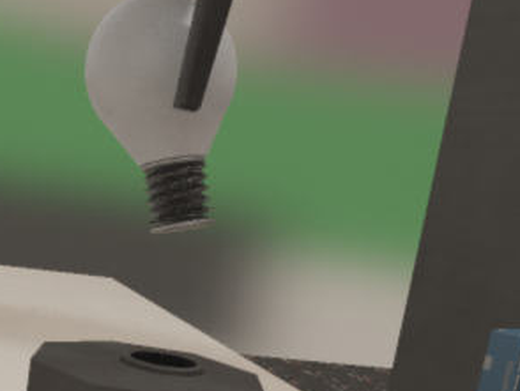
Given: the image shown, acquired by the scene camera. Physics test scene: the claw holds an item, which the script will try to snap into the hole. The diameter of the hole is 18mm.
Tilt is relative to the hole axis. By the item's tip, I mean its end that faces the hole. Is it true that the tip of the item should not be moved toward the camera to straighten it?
Yes
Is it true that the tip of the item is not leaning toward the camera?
No
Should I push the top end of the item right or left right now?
Right
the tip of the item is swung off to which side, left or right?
right
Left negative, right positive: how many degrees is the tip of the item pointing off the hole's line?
17°
